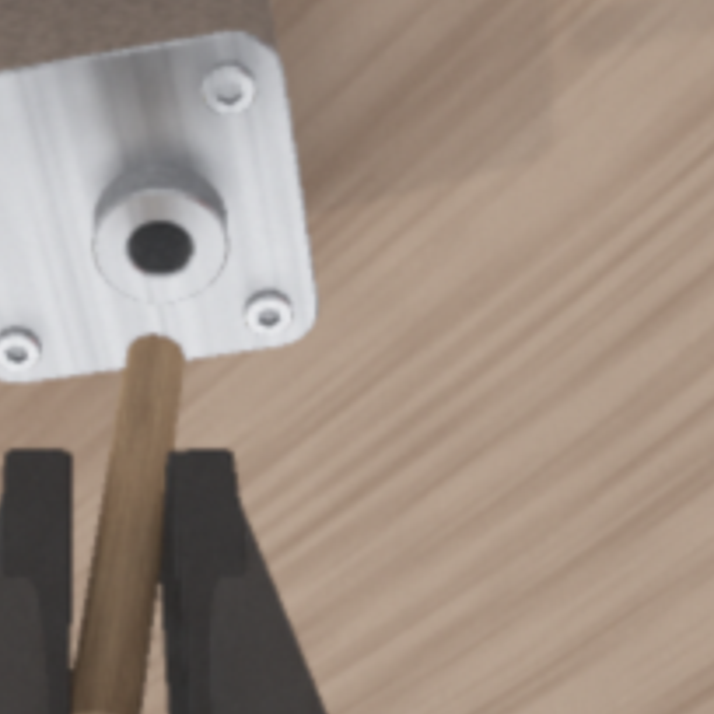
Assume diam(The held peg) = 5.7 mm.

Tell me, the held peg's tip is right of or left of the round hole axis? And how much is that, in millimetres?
left, 0.4 mm
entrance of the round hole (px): [160, 249]
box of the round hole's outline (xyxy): [127, 222, 193, 276]
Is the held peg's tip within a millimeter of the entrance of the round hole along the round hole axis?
no
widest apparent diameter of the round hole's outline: 66 px
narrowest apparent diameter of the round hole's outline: 54 px
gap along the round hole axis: 10.3 mm
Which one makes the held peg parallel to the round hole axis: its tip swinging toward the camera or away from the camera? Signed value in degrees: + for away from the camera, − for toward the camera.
3.2
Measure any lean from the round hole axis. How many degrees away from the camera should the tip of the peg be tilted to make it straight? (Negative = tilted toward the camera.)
3.2°
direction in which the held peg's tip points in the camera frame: [0.14, -0.60, 0.79]
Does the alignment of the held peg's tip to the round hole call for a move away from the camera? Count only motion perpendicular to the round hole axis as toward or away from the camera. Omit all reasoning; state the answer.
no
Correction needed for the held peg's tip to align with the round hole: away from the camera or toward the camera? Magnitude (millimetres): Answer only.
toward, 5.3 mm
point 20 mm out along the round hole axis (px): [160, 376]
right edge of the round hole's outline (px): [193, 249]
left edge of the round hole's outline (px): [127, 249]
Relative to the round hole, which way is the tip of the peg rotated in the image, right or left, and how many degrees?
Right, 4.9 degrees
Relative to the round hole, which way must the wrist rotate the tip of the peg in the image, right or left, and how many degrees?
Left, 4.9 degrees
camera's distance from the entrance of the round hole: 13.5 cm
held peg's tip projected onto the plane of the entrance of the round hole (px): [155, 292]
